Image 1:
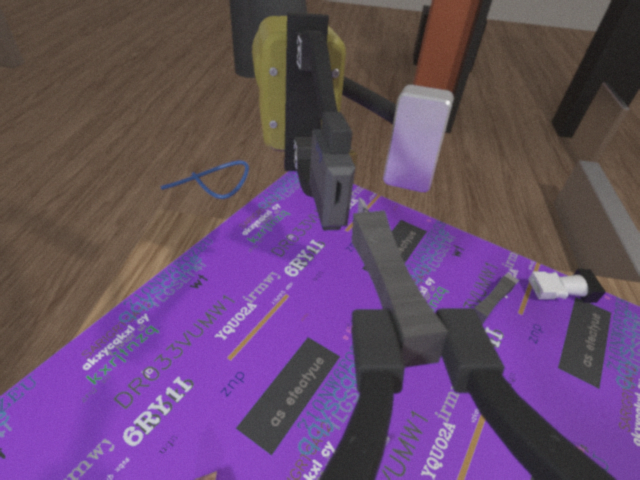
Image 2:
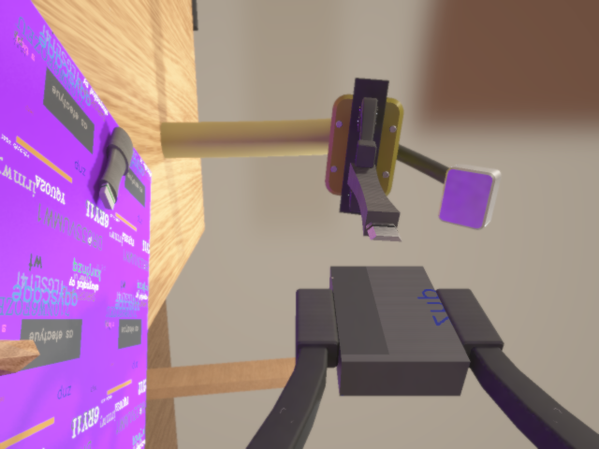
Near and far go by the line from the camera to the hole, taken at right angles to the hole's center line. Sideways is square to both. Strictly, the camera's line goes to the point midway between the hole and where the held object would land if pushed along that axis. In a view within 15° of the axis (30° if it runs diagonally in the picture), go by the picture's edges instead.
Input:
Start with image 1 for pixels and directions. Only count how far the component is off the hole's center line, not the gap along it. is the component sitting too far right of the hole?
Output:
yes

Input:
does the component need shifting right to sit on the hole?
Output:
no

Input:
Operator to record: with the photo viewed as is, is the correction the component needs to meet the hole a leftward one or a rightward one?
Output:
Leftward

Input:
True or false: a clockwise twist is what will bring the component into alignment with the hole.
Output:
True

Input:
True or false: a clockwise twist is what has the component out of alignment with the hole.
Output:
False

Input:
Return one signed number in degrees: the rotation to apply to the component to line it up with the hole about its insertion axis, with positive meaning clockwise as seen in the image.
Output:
4

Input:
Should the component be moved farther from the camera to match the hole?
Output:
Yes

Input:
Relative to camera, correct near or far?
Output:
Far

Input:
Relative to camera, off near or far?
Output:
Near
